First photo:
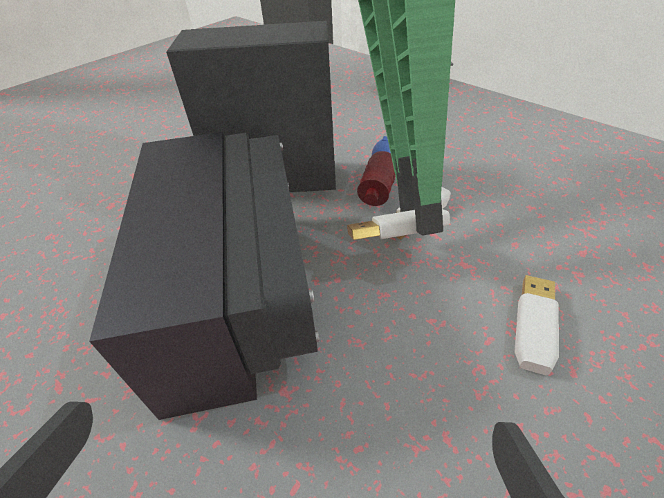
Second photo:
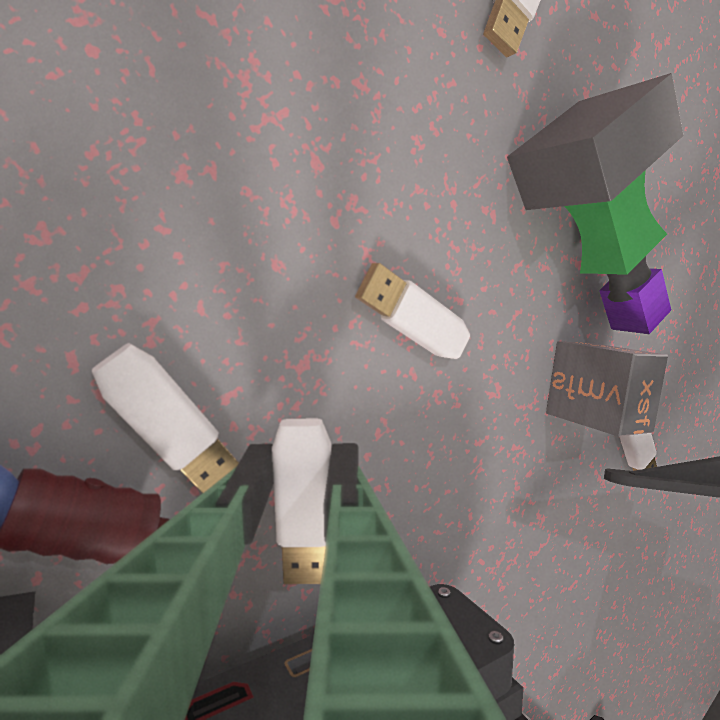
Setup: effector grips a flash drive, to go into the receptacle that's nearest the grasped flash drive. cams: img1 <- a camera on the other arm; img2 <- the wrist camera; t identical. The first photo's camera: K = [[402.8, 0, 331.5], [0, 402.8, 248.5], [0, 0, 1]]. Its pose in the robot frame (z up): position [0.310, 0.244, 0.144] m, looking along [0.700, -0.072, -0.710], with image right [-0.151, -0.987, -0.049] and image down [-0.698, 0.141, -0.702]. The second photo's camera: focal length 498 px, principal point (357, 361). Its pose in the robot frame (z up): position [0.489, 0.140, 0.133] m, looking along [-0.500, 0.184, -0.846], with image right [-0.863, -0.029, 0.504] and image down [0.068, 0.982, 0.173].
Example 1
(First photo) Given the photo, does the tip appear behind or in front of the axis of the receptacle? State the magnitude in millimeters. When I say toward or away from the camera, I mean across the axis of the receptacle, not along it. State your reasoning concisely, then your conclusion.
The first photo: tip at (349, 232), receptacle at (296, 238)
The second photo: tip at (306, 579), receptacle at (311, 659)
Let g be the gap along the axis, d the offset away from the first photo's camera, and s the offset downward in the first photo
s ≈ 1.4 mm
In the first photo it looks 23.5 mm out along the axis: 1.0 g - 0.02 d = 23.5
In the second photo it looks -0.6 mm across the axis (right is positive): -0.94 d + 0.34 s = -0.6
Solving: g = 23.5 mm, d = 1.1 mm
Final answer: 1.1 mm behind
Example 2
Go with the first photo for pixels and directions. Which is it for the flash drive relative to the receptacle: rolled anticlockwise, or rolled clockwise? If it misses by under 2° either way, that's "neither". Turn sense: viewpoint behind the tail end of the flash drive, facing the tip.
clockwise
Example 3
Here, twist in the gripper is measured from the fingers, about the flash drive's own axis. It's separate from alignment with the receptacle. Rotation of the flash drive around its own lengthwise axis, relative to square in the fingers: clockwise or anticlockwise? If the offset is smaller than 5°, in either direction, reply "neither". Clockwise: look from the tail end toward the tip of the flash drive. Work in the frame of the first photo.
neither
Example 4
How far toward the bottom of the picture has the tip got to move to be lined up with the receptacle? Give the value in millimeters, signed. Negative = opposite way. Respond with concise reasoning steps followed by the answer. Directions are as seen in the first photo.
Tip at (349, 232), receptacle at (296, 238)
Gap along the axis ≈ 23.5 mm
Pushed straight in, it lands at (296, 241)
Its miss has a component of 3.2 px toward the bottom of the picture
Scale that way ≈ 2.32 px/mm
Offset = 3.2 / 2.32 = 1.4 mm
Final answer: -1.4
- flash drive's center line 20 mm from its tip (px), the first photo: (393, 224)
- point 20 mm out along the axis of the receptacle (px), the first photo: (341, 230)
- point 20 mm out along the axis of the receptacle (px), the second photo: (309, 595)
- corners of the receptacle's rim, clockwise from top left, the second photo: (286, 662), (327, 644), (336, 656), (293, 675)
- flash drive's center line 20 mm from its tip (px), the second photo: (304, 510)
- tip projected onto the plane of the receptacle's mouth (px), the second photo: (309, 654)
